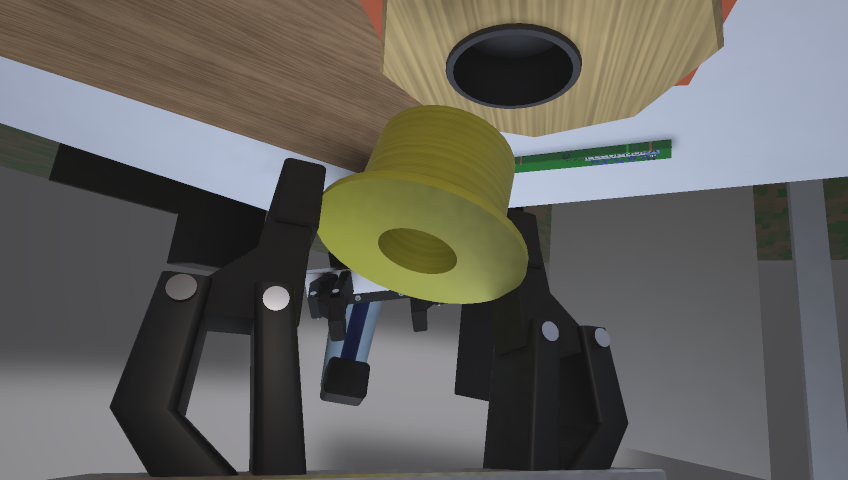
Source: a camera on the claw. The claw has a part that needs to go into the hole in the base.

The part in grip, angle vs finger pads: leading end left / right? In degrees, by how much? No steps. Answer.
16° right
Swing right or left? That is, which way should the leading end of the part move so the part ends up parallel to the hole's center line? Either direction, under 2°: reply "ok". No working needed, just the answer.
Left
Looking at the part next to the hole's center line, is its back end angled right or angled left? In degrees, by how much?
7° left
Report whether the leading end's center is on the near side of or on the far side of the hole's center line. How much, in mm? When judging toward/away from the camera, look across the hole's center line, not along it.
21 mm to the near side
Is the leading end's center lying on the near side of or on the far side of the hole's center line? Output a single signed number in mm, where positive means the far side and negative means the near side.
-21
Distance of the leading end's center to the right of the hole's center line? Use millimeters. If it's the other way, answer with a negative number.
-18
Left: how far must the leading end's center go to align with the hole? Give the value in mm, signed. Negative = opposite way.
-18
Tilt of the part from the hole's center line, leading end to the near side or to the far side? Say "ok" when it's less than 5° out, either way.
Far side
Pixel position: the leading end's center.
(445, 162)
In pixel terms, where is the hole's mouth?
(511, 74)
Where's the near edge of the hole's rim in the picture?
(518, 34)
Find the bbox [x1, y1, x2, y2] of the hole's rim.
[453, 34, 572, 105]
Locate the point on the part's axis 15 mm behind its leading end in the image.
(432, 204)
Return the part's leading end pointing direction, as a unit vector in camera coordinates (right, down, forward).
[0.25, -0.81, 0.52]
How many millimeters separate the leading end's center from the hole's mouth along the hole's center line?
42 mm
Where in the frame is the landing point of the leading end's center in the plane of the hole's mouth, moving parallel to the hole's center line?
(458, 29)
